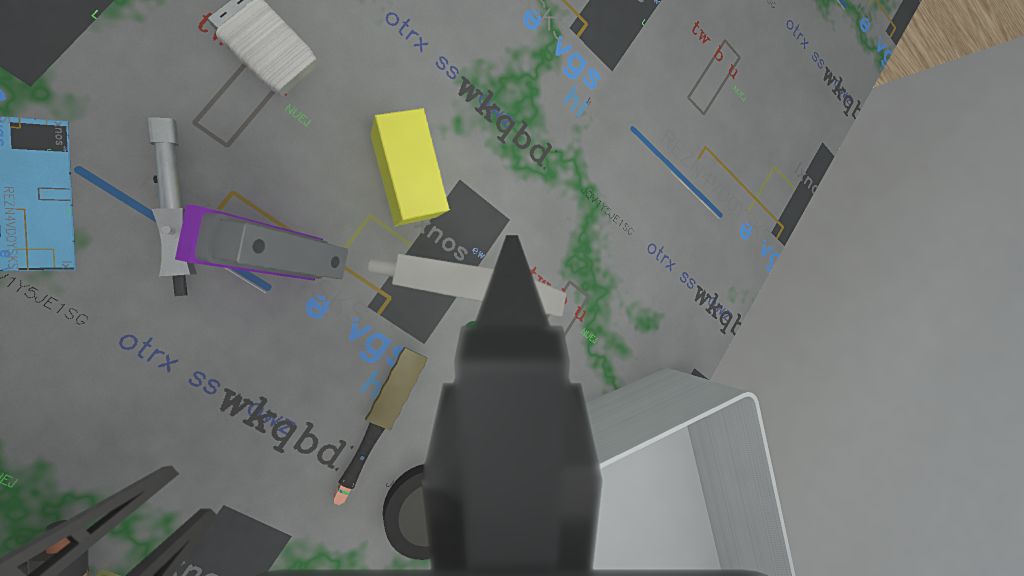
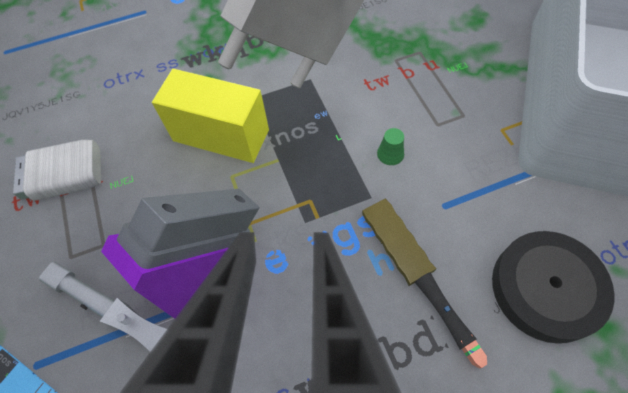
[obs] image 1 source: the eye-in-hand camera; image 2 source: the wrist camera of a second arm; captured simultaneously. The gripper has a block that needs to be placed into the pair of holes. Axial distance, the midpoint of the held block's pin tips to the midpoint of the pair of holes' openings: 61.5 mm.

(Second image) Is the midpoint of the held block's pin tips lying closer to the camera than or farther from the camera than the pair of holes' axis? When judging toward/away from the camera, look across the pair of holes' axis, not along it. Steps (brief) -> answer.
The second image: leading end at (263, 77), pair of holes at (208, 203)
The first image: leading end at (406, 274), pair of holes at (300, 255)
Let g be the gap along the axis, d the offset away from the second image's camera, and s the offset to the right in the second image
s ≈ -4.1 mm
In the second image it looks 51.5 mm out along the axis: 0.89 g + 0.46 d + 0.01 s = 51.5
In the first image it looks 0.1 mm across the axis (down is positive): -0.54 d + 0.84 s = 0.1
Solving: g = 61.3 mm, d = -6.6 mm
=> closer
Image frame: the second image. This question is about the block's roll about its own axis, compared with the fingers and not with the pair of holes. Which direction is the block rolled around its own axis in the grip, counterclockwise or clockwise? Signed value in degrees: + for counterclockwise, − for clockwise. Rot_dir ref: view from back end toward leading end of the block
-29
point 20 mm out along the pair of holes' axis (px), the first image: (336, 261)
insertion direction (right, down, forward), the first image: [-0.92, -0.16, 0.35]
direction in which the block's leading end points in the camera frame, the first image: [-0.92, -0.16, 0.35]
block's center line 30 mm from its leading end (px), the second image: (302, 2)
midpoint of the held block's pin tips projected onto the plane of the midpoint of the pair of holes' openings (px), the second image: (195, 205)
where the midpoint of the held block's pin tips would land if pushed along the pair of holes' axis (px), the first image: (287, 252)
